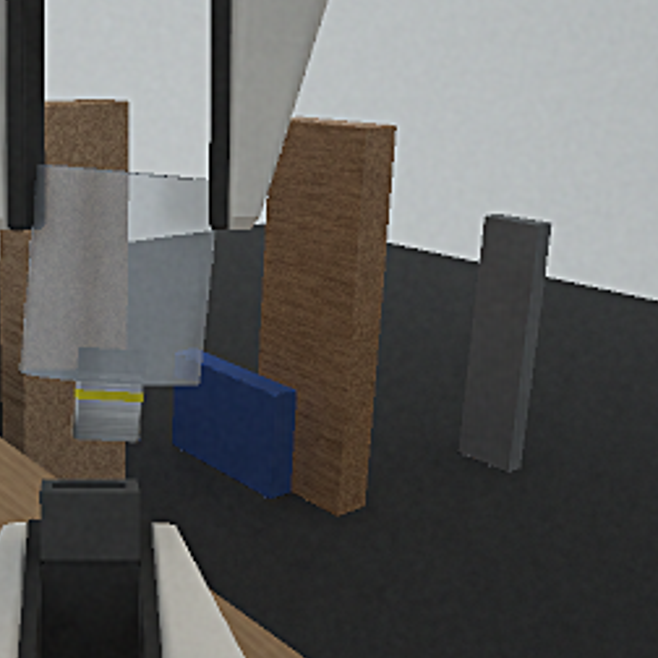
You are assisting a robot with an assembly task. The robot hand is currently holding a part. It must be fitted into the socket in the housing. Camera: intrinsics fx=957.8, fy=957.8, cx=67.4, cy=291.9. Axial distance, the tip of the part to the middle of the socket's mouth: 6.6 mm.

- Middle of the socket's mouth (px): [89, 485]
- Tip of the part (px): [104, 439]
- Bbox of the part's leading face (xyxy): [70, 435, 139, 442]
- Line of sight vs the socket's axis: 74°
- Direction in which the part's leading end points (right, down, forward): [-0.09, 0.99, 0.10]
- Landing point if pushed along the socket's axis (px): [105, 498]
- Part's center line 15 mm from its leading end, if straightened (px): [104, 301]
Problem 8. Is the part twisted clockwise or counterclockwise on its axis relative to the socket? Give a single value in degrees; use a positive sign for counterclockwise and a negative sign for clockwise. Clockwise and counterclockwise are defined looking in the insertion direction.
10
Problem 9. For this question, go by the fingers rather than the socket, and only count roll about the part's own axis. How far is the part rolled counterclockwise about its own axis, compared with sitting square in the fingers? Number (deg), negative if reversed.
20
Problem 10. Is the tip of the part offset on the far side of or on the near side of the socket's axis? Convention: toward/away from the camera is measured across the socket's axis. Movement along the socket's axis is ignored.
Near side
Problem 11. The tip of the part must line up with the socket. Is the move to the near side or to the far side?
Far side
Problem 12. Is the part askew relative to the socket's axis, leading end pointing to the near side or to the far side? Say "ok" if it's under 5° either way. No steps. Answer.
ok
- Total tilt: 5°
